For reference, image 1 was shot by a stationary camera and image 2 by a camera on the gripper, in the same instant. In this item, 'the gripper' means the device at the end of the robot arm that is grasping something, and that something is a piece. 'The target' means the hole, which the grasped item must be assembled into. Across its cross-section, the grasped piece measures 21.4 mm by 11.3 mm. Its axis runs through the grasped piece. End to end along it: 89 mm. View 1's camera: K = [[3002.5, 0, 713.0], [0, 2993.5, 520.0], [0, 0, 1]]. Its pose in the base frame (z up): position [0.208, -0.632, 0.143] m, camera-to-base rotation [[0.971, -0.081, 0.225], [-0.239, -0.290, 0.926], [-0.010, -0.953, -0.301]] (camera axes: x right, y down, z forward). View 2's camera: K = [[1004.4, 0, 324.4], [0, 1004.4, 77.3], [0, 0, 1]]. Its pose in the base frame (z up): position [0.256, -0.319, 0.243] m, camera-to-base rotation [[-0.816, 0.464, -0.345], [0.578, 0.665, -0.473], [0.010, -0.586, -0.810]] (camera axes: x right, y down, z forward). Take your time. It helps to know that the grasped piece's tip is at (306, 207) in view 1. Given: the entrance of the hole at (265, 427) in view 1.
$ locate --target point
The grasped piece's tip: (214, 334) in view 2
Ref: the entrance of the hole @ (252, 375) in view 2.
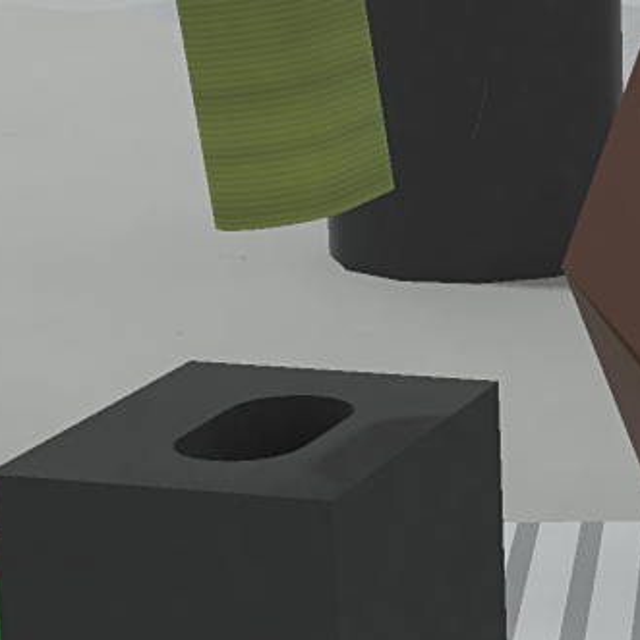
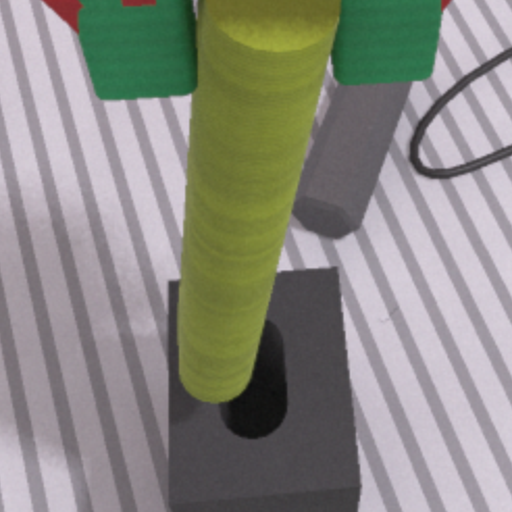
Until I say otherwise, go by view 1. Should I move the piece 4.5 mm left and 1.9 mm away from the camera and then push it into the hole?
No. Tilt the piece's back end 6 degrees right and 4 degrees towards the camera, pivoting on its tip. Then make that move, and guide it straight in.
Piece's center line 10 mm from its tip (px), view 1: (287, 91)
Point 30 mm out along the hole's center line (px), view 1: (246, 89)
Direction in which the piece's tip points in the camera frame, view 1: [0.13, 0.96, 0.25]
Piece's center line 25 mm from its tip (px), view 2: (224, 267)
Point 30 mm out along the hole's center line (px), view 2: (242, 305)
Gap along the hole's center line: 20.0 mm
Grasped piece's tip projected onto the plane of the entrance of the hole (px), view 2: (223, 378)
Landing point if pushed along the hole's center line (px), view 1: (317, 430)
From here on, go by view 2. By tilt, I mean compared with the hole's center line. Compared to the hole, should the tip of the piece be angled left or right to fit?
Right.
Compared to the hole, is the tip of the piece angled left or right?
Left.
